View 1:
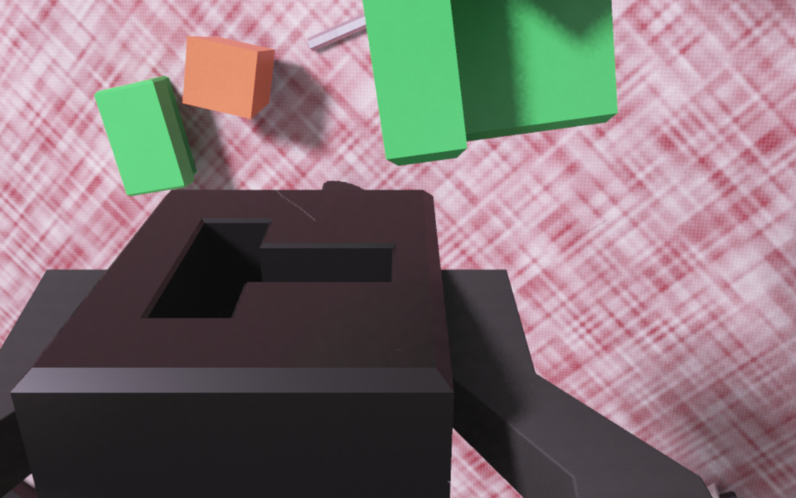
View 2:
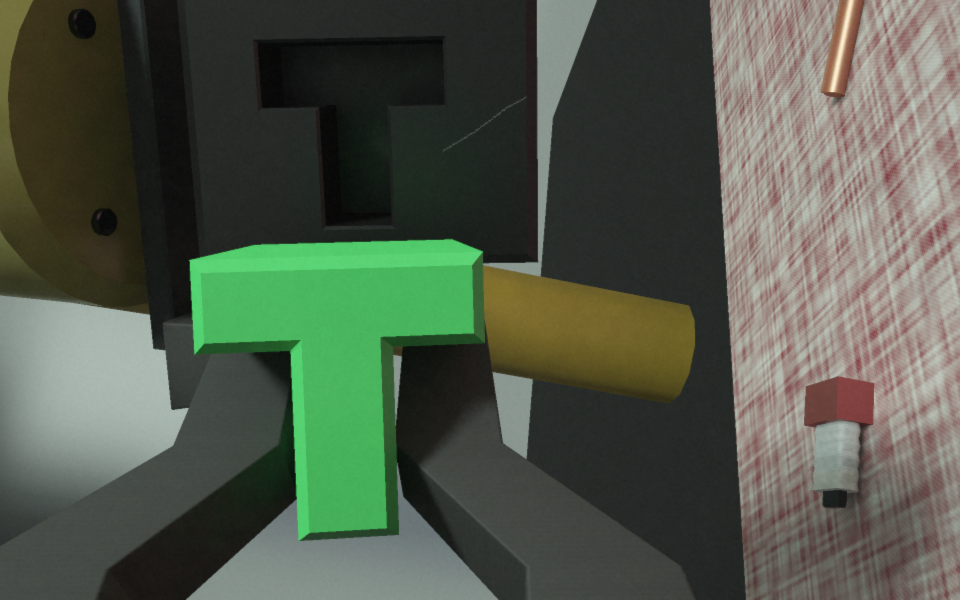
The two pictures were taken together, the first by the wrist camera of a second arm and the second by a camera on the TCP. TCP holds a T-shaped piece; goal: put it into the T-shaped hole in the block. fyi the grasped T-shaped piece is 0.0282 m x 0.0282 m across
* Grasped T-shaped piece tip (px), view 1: [498, 132]
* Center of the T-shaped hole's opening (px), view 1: [285, 261]
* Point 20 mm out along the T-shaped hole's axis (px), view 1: [275, 118]
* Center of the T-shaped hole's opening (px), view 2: [353, 135]
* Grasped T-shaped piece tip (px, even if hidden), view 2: [358, 337]
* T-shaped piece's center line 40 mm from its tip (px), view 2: [345, 390]
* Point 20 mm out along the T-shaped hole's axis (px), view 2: [330, 144]
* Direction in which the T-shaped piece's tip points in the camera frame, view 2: [-0.11, -0.08, 0.99]
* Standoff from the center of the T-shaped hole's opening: 0.0176 m
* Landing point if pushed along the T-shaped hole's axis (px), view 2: [375, 308]
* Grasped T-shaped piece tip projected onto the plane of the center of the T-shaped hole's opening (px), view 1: [491, 254]
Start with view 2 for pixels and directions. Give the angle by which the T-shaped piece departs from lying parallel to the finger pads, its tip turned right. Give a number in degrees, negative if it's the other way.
-7
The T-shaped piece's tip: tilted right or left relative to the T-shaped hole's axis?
Left
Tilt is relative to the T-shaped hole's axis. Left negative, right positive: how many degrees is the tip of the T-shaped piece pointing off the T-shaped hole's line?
-7°
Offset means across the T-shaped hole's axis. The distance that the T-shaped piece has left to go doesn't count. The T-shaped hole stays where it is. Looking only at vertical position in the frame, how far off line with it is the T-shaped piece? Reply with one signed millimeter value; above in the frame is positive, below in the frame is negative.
-28.3 mm
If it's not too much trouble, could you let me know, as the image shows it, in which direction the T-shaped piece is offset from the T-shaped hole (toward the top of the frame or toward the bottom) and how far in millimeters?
Toward the bottom of the frame, 28.3 mm
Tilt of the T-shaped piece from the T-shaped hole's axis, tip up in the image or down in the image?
Down
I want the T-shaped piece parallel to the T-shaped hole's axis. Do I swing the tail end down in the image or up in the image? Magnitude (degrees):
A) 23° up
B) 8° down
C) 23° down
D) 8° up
B
